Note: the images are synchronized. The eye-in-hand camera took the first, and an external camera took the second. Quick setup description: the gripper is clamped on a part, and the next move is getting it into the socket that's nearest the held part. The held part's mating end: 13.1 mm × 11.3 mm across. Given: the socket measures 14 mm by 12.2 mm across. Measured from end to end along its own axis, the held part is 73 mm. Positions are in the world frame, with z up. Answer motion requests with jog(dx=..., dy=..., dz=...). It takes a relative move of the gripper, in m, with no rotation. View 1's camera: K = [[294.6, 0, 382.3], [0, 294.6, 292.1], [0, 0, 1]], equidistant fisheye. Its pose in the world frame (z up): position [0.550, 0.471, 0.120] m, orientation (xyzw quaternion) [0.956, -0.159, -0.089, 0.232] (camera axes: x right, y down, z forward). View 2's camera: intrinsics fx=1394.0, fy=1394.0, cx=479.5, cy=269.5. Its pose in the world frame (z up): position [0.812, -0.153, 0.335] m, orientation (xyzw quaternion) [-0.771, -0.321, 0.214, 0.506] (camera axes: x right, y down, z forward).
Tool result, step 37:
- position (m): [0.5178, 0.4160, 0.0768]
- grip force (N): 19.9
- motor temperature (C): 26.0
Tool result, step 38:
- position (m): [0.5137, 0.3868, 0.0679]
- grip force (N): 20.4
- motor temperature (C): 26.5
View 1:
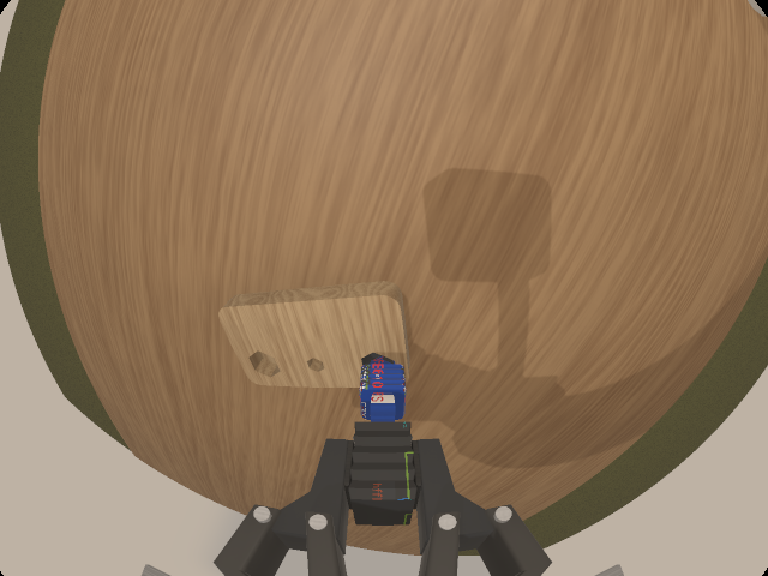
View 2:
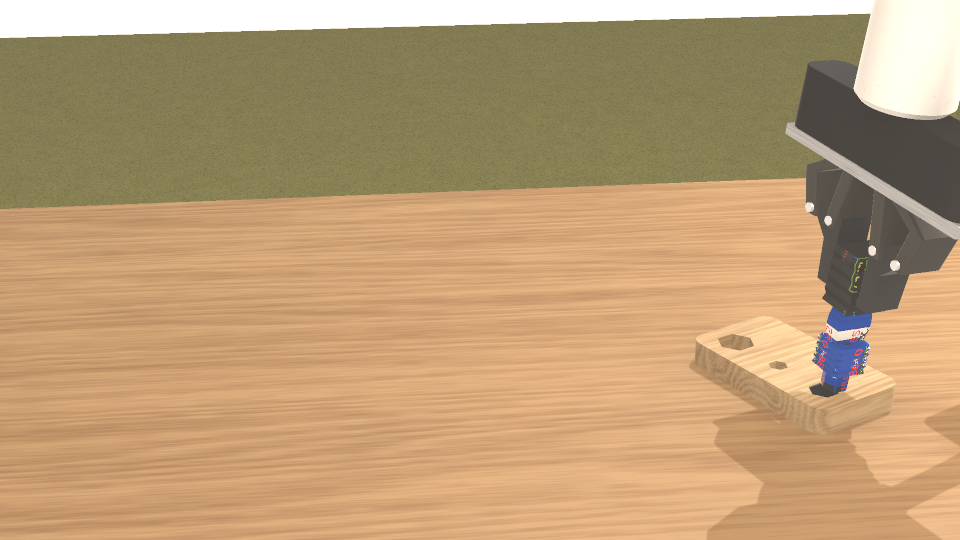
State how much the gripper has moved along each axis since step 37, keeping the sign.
[-0.0041, -0.0292, -0.0089]
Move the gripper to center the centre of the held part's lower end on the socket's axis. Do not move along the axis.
jog(dx=-0.0045, dy=-0.0007, dz=0.0000)
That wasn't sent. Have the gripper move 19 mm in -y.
jog(dx=0.0000, dy=-0.0190, dz=0.0000)
